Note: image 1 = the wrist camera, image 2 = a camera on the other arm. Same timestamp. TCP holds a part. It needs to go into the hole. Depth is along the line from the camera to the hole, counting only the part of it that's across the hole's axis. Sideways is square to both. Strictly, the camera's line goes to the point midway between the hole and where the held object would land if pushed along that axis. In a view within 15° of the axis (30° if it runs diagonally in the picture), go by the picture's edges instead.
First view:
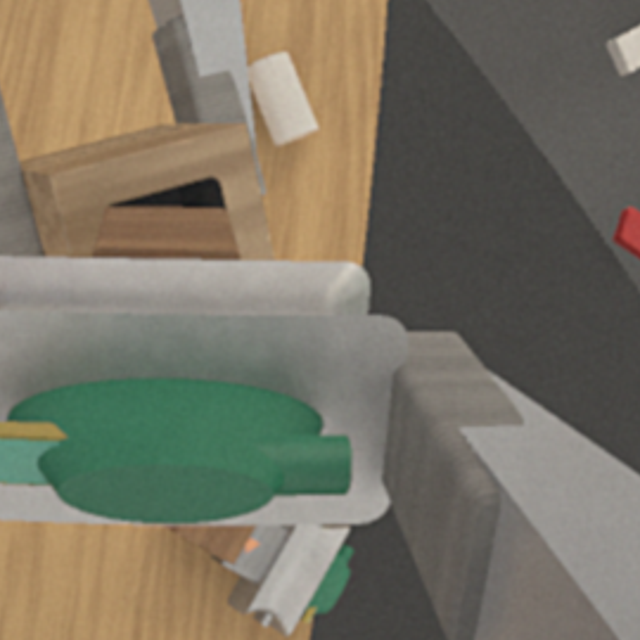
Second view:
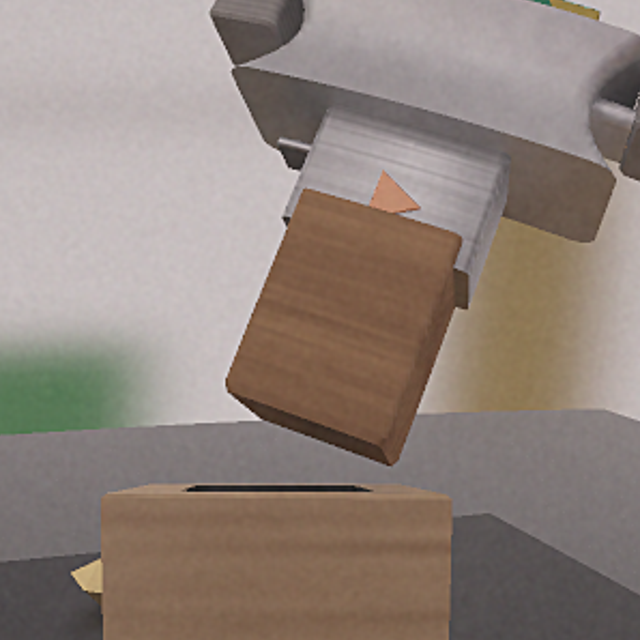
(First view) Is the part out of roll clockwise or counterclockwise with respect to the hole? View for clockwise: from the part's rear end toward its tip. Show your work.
Across its tip, its midline runs from (106, 265) to (223, 267)
Matched to the hole, that would run from (108, 278) to (222, 254)
So it's rolled about 13° clockwise
Answer: Clockwise

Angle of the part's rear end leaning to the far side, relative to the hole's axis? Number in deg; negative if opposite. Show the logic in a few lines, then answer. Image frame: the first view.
Tip at (165, 266)
50 mm back along its center line: (165, 408)
If it were straight, that would be at (336, 334)
The difference has a component of 117.4 px to the near side
At about 8.92 px/mm, that's 117.4 / 8.92 = 13.2 mm
Its rear end leans asin(13.2 / 50) = 15° that way, so its tip points to the far side
Answer: -15

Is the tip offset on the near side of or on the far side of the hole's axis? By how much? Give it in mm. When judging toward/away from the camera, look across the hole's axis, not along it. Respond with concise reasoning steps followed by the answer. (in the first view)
The first view: tip at (165, 266), hole at (175, 251)
The second view: tip at (314, 431), hole at (276, 488)
Let g be the gap along the axis, d the offset away from the first view's camera, and s the offset downward in the first view
s ≈ 2.6 mm
In the first view it looks -0.7 mm out along the axis: 0.37 g + 0.93 d - 0.02 s = -0.7
In the second view it looks 6.3 mm out along the axis: 1.0 g + 0.02 d + 0.03 s = 6.3
Solving: g = 6.3 mm, d = -3.2 mm
Answer: 3.2 mm to the near side
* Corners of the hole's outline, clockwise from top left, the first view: (101, 206), (219, 173), (244, 293), (130, 330)
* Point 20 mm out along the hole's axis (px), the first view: (227, 269)
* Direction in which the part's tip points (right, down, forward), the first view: [-0.01, -0.22, 0.98]
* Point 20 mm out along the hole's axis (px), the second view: (276, 307)
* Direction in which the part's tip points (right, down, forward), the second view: [-0.36, 0.93, 0.01]
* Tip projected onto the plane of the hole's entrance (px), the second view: (313, 488)
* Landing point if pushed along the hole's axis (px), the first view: (151, 260)

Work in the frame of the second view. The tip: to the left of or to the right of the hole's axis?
Right

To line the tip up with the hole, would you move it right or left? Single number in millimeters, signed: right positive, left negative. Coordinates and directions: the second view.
-4.1
